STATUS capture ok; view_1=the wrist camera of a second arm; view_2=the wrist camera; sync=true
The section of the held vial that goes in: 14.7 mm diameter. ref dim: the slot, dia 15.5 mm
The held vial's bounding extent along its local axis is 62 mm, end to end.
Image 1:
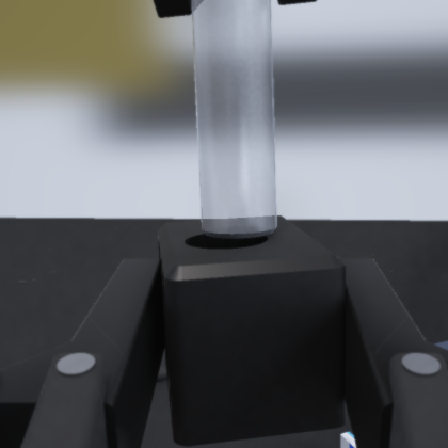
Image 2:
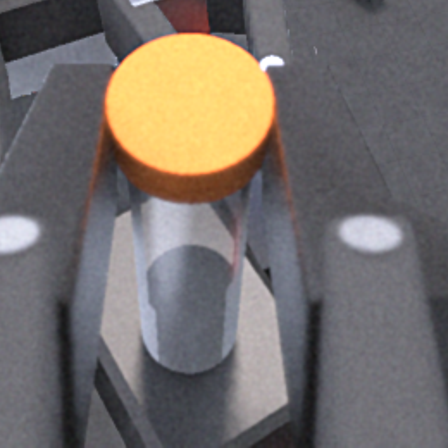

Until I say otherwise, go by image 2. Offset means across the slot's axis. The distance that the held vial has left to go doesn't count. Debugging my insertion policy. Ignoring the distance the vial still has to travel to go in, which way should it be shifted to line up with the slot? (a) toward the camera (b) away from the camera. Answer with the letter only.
b
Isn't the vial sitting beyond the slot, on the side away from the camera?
No
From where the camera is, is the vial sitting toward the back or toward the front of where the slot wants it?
front
